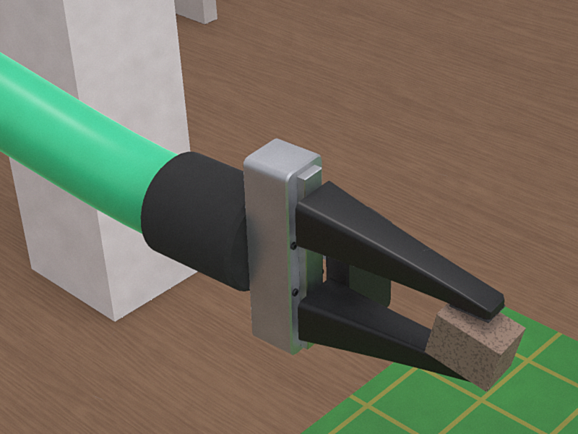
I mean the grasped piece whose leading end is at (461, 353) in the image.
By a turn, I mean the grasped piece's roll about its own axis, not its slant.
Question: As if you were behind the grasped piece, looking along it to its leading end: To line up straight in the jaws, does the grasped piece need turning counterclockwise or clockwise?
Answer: clockwise
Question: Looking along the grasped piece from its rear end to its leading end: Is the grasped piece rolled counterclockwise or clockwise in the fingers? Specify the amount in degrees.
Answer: counterclockwise, 12 deg
